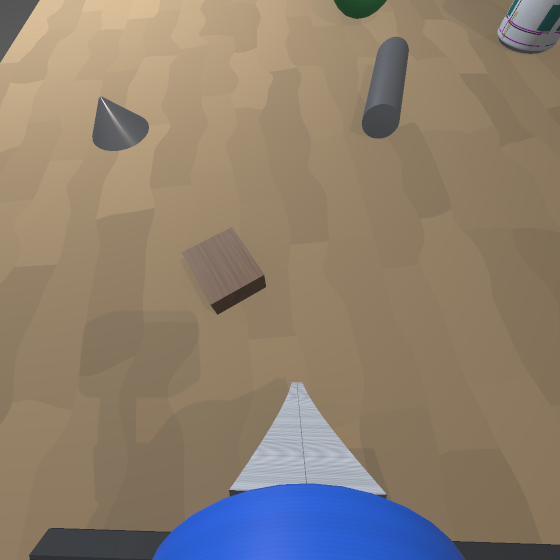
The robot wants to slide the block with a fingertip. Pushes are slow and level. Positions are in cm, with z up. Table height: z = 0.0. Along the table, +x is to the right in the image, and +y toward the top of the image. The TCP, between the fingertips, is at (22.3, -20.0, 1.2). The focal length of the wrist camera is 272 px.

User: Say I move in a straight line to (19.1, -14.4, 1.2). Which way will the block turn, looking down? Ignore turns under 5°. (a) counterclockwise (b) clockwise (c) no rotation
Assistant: c

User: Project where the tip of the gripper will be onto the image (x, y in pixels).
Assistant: (235, 286)

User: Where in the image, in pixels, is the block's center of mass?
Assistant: (224, 270)
